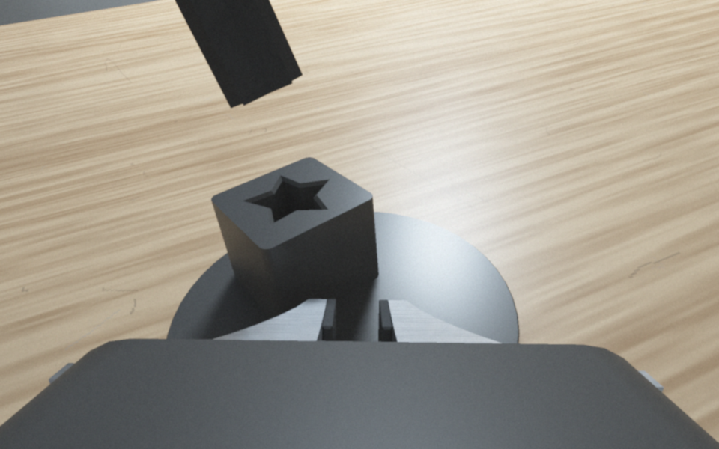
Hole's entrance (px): (290, 196)
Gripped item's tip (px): (267, 92)
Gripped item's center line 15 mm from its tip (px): (239, 33)
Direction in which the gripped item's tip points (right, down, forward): [0.39, 0.84, 0.37]
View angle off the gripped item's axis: 86°
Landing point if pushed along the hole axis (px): (287, 193)
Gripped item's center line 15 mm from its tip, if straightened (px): (255, 30)
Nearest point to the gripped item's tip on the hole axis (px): (270, 94)
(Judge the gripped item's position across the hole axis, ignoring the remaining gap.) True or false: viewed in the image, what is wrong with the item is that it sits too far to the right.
False
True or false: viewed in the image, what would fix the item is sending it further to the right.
True
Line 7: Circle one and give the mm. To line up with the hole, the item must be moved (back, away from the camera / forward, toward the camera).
Forward, toward the camera, 2.1 mm
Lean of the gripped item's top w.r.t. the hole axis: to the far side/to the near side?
Far side
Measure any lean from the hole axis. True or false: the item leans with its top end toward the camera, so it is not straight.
False
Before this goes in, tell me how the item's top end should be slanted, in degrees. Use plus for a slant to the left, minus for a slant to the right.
-15°
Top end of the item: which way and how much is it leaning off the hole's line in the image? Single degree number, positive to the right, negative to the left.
-15°
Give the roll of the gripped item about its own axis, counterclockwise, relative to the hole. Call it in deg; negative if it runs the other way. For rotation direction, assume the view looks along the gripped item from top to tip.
-4
